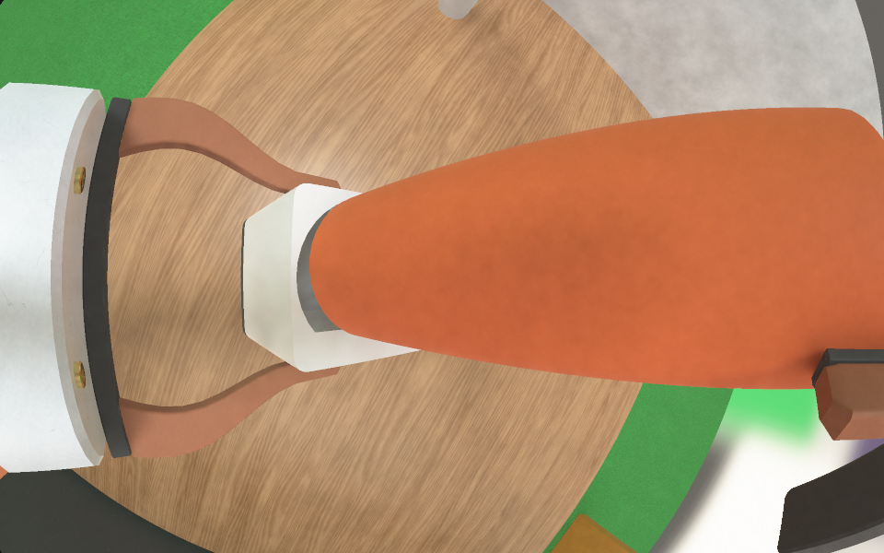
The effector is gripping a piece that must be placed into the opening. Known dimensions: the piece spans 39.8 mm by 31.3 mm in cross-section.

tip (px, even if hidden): x=371, y=266
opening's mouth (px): x=369, y=277
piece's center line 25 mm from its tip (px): x=436, y=262
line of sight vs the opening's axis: 35°
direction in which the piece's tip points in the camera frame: [-0.75, 0.01, 0.66]
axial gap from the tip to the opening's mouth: 1 mm
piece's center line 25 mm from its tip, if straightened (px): x=436, y=263
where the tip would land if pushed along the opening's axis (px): x=369, y=266

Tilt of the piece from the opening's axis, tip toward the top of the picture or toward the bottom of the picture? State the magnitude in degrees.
down, 1°

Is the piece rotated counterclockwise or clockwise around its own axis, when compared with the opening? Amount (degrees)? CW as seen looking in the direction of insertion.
counterclockwise, 34°

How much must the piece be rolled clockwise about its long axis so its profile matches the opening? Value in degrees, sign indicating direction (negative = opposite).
34

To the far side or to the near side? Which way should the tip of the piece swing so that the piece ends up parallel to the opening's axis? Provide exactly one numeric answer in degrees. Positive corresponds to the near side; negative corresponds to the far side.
0
